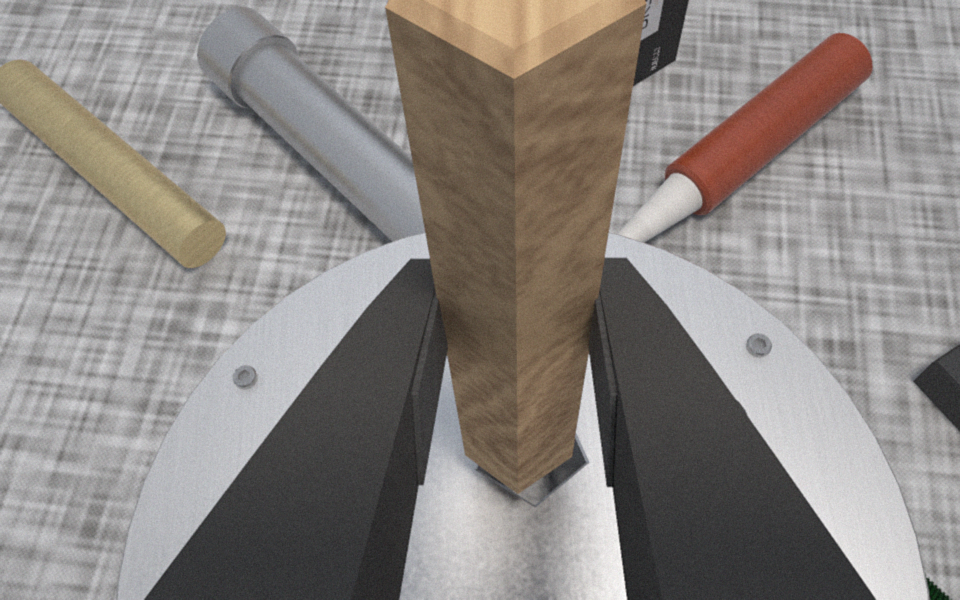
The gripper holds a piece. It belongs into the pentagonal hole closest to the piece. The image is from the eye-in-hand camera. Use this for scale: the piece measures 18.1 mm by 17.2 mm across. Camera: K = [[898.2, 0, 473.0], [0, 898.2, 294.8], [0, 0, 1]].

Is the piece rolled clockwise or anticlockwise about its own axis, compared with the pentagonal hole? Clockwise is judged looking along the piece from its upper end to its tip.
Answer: Clockwise
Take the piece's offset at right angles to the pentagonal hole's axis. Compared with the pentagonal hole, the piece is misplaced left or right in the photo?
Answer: Left
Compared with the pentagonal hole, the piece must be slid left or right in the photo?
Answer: Right
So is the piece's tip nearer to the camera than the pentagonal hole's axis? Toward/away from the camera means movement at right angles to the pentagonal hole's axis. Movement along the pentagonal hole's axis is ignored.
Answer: Yes
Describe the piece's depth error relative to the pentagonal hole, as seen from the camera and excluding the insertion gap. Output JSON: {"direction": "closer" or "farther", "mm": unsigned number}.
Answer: {"direction": "closer", "mm": 2}
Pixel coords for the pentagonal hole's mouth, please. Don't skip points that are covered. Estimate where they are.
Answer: [530, 447]
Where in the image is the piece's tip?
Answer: [518, 441]
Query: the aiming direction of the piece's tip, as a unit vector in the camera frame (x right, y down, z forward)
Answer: [0.05, 0.46, 0.88]
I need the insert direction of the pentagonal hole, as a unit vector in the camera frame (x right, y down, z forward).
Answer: [0.05, 0.46, 0.88]
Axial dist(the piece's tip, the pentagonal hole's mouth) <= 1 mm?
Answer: No
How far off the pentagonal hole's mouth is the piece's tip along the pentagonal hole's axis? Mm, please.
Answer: 10 mm
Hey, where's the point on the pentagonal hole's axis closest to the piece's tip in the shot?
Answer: [530, 429]
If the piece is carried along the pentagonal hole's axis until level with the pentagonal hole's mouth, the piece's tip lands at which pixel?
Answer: [518, 459]
